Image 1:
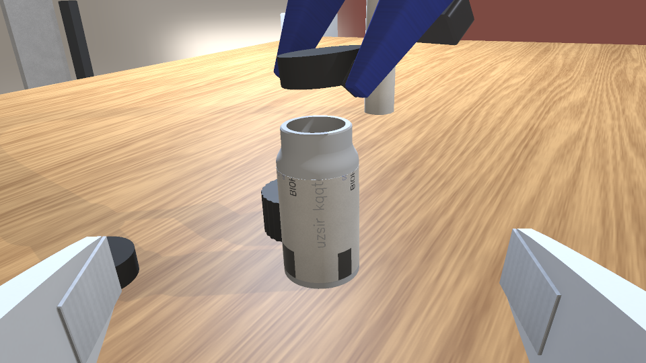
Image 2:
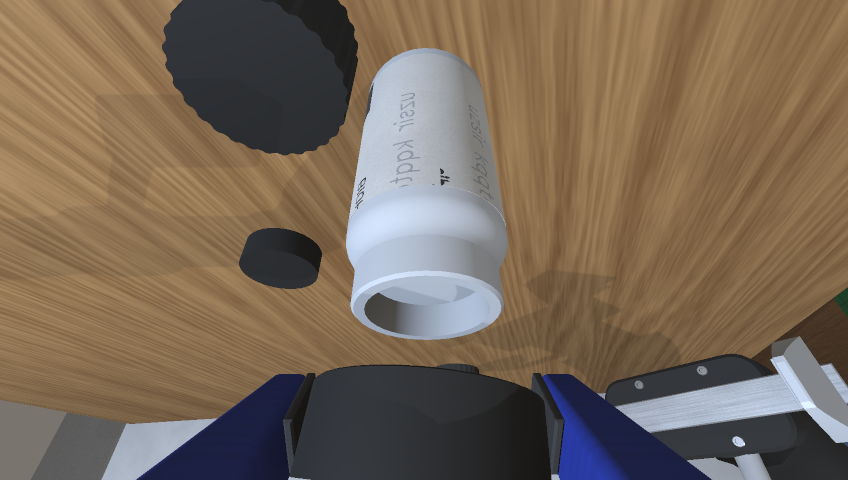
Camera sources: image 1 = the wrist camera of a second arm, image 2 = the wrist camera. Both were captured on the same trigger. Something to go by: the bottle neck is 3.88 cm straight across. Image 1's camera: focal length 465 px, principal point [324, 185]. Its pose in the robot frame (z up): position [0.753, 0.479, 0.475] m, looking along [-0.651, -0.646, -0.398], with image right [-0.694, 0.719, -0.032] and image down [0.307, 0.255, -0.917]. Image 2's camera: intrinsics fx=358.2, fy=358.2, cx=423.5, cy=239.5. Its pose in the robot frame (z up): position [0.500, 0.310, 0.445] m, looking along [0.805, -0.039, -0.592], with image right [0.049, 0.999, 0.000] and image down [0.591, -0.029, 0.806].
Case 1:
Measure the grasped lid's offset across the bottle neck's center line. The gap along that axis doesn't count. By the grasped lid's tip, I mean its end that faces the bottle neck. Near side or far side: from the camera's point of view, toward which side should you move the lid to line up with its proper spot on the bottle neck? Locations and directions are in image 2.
Far side
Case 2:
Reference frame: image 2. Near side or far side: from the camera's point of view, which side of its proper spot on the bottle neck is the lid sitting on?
Near side
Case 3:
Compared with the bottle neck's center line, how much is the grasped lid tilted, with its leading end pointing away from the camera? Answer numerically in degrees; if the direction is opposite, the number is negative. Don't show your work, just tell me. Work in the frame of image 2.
-1
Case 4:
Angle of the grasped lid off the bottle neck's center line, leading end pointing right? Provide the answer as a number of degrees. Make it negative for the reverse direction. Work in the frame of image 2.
5
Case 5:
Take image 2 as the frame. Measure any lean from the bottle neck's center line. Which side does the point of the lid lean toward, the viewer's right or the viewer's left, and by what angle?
The viewer's right, 5°
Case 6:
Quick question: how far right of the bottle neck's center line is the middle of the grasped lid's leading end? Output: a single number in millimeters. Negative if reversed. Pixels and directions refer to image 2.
-0.1
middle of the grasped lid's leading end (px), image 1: [323, 81]
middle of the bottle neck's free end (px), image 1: [316, 124]
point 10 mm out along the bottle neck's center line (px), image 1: [315, 105]
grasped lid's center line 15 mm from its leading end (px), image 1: [320, 52]
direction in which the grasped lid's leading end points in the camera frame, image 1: [0.11, 0.93, 0.35]
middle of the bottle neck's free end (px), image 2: [427, 313]
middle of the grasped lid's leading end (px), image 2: [427, 397]
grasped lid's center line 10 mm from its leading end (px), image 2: [422, 454]
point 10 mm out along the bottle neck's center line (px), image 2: [427, 352]
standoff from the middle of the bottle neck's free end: 21.7 mm
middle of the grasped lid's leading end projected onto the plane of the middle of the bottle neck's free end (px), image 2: [426, 300]
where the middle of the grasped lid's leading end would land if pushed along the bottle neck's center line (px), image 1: [325, 121]
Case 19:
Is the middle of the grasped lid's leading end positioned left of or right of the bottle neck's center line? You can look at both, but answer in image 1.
right
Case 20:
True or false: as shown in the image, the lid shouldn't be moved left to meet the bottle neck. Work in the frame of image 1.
False
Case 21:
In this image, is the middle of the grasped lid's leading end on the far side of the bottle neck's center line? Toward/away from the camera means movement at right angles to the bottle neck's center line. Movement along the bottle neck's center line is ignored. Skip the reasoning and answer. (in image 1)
yes
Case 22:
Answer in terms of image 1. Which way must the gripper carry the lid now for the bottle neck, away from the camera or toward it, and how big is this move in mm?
Toward the camera, 4.7 mm.
